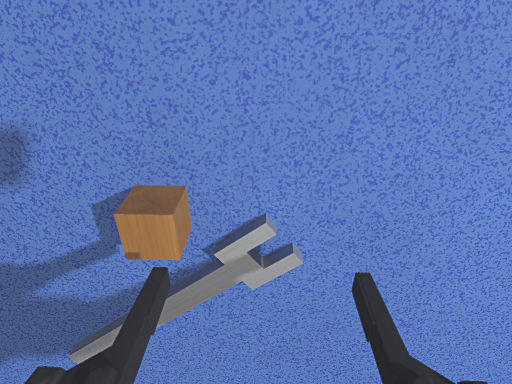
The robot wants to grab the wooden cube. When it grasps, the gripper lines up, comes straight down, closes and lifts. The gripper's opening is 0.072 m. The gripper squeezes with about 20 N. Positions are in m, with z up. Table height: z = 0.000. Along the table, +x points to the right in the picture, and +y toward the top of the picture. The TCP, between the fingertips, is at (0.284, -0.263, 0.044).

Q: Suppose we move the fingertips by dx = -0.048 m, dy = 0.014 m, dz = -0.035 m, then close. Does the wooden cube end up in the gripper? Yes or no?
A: Yes

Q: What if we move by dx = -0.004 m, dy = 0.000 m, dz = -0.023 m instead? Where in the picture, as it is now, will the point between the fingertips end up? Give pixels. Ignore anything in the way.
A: (252, 240)

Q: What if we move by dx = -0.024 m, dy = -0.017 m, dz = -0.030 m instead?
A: (214, 257)
